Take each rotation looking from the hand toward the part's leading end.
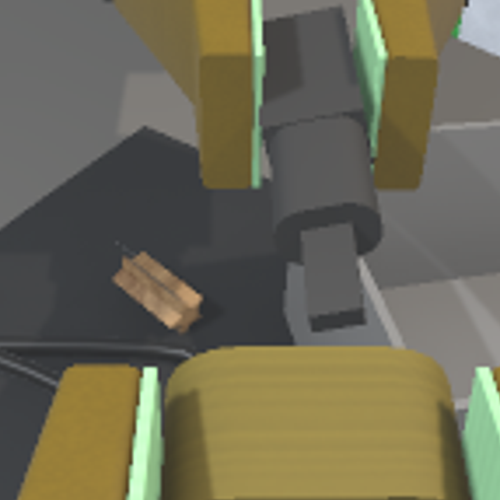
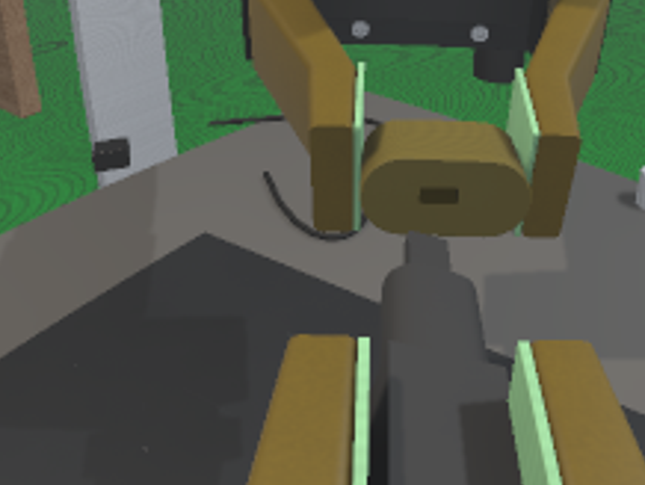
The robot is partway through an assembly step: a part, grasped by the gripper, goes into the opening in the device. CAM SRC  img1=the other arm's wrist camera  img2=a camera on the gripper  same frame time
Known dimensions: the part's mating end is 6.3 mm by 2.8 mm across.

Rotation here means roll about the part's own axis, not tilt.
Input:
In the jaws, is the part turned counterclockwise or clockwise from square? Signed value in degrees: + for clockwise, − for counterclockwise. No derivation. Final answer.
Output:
14
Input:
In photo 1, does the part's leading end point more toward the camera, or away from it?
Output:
toward
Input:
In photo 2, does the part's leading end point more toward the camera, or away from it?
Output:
away
